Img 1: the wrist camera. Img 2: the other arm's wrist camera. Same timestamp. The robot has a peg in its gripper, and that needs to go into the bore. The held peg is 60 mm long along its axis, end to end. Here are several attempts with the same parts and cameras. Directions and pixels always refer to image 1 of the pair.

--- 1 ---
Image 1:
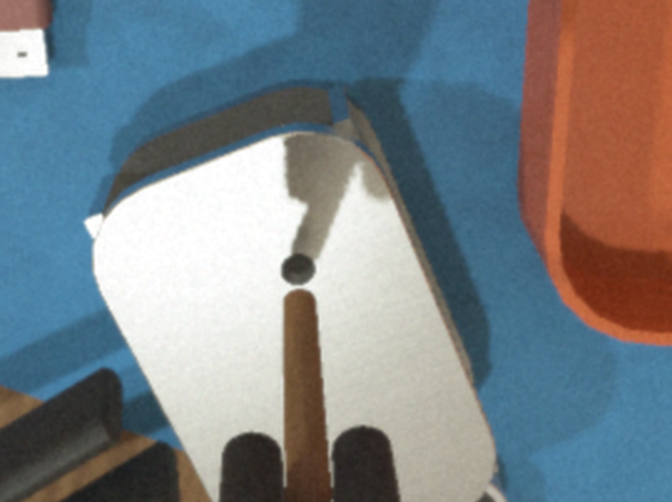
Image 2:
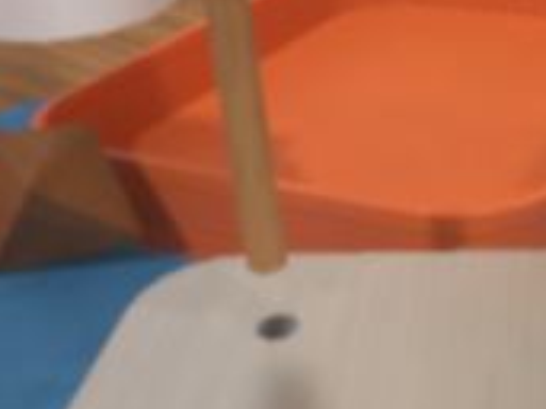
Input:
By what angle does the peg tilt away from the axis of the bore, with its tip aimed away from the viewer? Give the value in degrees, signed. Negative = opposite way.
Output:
0
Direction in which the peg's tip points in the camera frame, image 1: [-0.05, -0.28, 0.96]

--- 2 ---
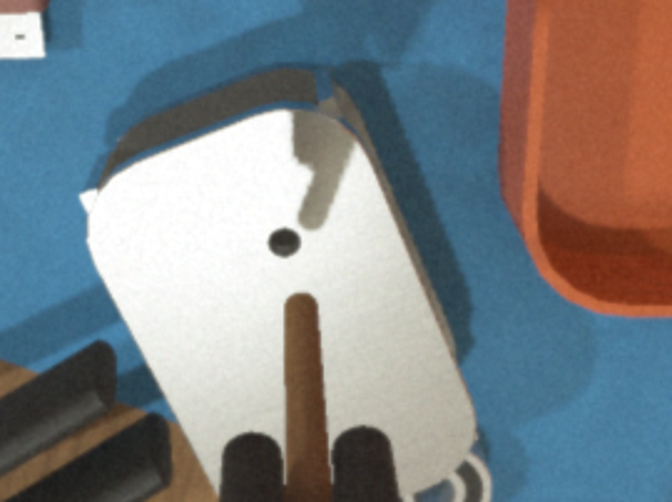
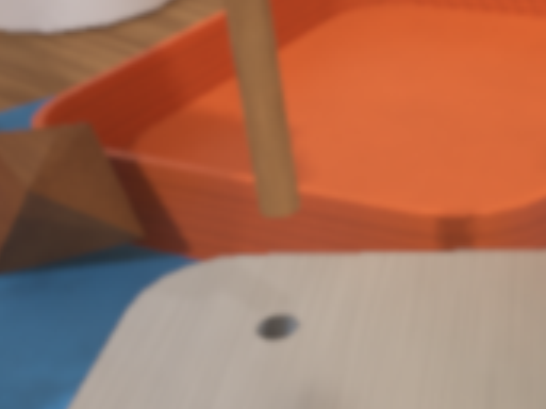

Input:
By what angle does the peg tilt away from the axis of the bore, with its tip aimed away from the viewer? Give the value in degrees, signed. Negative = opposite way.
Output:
1
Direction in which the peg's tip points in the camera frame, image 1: [-0.04, -0.27, 0.96]

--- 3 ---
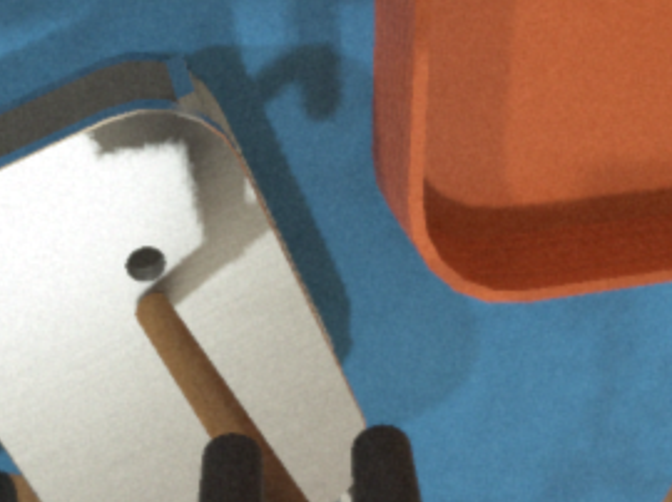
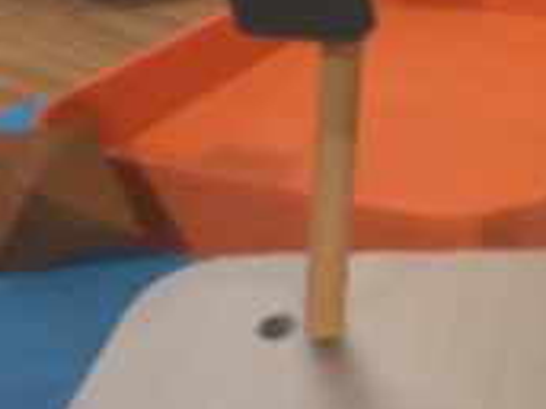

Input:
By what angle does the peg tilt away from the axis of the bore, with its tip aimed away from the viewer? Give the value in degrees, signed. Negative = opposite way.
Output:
-3
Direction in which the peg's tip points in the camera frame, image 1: [-0.49, -0.30, 0.82]
